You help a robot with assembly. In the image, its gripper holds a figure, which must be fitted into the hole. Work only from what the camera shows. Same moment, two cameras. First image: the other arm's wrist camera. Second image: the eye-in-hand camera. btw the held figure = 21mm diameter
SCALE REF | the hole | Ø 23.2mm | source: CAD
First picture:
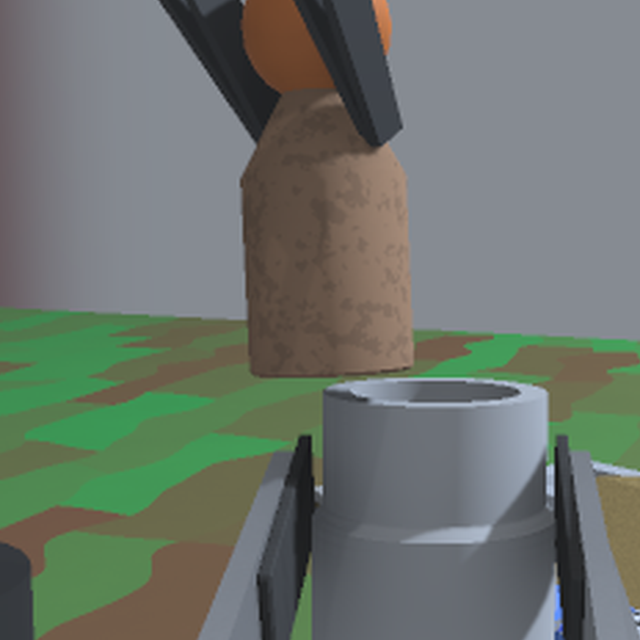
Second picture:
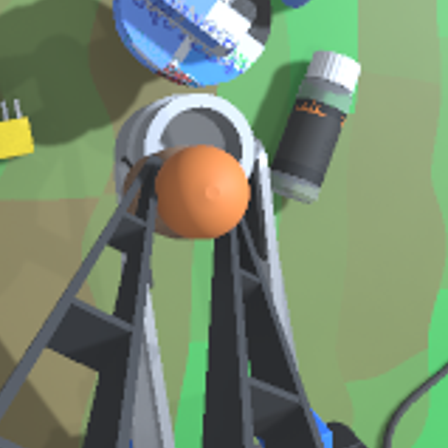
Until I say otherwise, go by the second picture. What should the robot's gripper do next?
Swing the figure's tail end 3 deg right, pivoting on its leading end. Shift the figure 11.1 mm right and 11.1 mm up in the image. Then guide it straight in.
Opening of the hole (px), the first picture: (435, 390)
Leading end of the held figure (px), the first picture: (332, 371)
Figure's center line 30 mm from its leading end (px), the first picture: (322, 137)
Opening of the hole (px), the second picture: (201, 150)
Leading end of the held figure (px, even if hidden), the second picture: (163, 193)
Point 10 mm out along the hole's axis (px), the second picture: (212, 149)
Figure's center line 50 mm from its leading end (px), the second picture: (208, 192)
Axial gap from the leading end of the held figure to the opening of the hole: 3.5 mm
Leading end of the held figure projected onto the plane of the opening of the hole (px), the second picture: (160, 192)
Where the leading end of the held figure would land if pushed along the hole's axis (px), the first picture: (332, 398)
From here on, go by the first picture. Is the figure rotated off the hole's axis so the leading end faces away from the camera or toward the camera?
Toward
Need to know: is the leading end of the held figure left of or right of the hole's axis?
Left
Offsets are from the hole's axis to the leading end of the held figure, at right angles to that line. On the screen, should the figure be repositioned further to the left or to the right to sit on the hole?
It should be repositioned further to the right.
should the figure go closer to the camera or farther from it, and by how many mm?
farther from the camera, 7.7 mm
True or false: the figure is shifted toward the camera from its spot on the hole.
True
